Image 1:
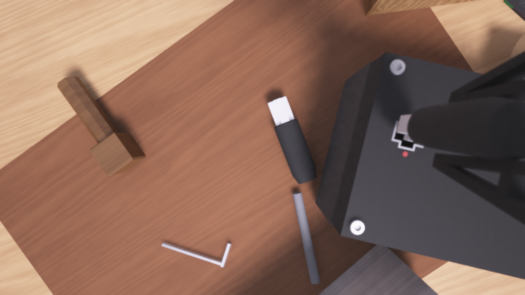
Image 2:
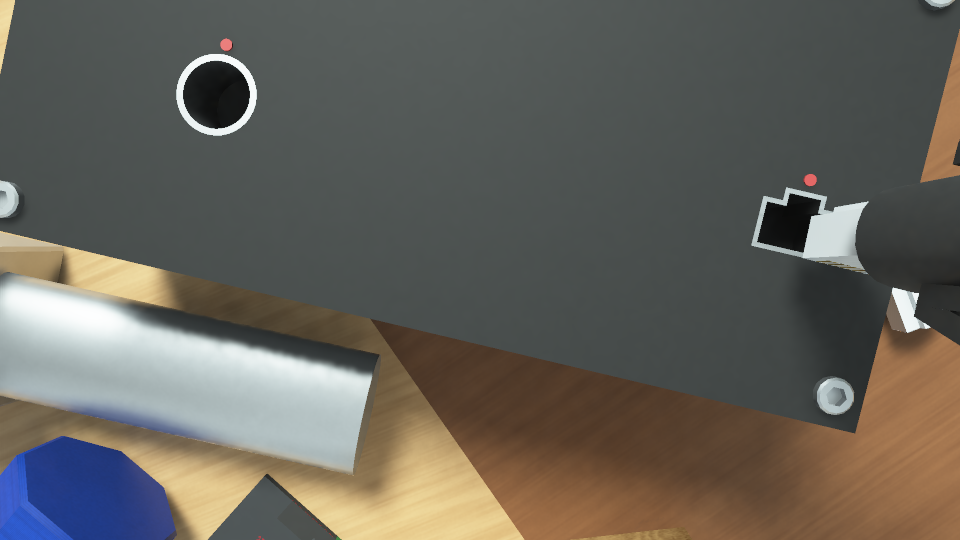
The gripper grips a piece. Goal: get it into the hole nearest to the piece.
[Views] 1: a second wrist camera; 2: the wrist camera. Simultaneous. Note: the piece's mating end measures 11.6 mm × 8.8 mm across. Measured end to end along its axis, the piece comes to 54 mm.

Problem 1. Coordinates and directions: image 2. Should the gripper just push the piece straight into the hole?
No. Tilt the piece's rear end 2.6° toward the bottom of the picture and 6.8° to the near side, pivoting on its leading end. Move the piece 2.7 mm toward the top of the picture and 3.0 mm to the near side. Then guide it straight in.
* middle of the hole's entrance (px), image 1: (409, 134)
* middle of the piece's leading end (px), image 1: (413, 127)
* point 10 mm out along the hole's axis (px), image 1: (423, 134)
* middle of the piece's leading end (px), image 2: (840, 245)
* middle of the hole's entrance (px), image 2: (797, 229)
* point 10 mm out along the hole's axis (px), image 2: (824, 228)
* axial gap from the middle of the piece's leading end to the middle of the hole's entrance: 8.9 mm
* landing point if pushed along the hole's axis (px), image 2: (815, 245)
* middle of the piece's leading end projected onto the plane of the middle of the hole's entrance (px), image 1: (402, 128)
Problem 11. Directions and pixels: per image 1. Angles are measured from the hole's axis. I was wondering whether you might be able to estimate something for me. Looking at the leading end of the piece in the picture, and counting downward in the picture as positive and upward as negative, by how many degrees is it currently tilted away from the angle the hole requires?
-2.4°
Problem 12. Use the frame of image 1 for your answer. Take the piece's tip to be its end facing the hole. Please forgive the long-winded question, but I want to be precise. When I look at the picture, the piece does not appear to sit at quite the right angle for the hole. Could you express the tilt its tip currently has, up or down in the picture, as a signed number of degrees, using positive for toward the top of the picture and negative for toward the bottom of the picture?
+2.4°
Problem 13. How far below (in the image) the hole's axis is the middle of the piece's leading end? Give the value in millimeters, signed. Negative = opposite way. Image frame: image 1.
-2.8
